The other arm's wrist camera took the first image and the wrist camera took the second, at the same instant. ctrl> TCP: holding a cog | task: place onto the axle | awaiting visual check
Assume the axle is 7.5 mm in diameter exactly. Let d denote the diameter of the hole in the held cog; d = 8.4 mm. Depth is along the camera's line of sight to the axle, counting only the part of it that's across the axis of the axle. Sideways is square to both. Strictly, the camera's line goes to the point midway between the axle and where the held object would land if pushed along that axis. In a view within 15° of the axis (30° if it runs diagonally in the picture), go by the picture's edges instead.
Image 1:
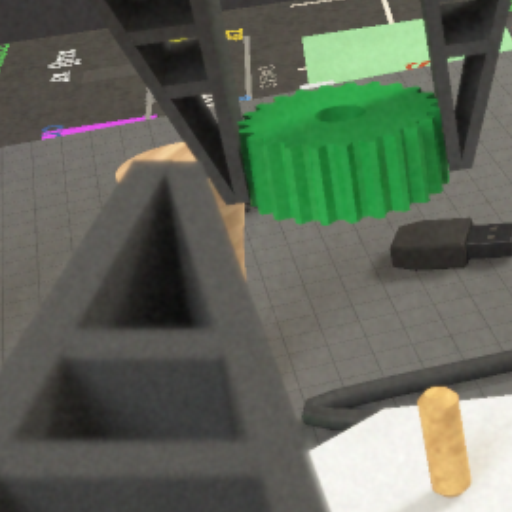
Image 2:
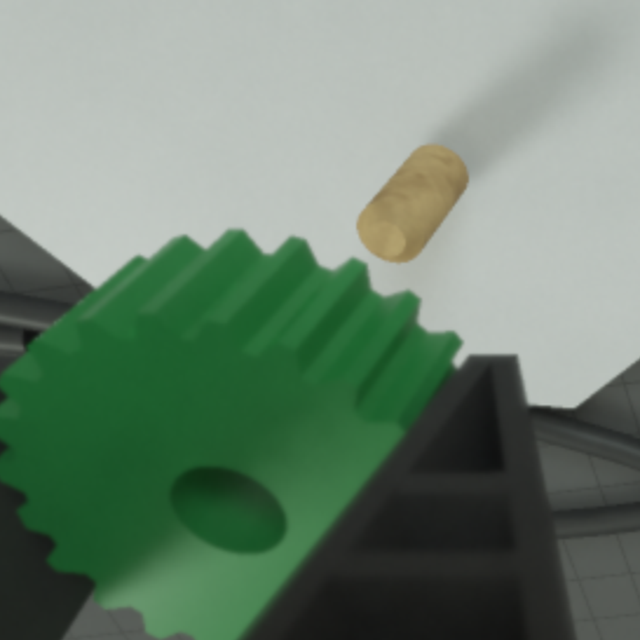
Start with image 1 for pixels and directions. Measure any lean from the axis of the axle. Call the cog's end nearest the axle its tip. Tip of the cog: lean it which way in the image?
Right
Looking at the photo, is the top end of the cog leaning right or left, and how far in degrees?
Right, 2°
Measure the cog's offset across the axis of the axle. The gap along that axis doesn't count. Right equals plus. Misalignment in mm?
-9 mm
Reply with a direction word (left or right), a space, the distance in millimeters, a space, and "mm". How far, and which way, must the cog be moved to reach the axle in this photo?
right 9 mm
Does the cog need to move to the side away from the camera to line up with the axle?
Yes
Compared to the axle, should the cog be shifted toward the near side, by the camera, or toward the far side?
Toward the far side, 4 mm.
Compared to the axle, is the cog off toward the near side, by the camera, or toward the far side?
Toward the near side, 4 mm.
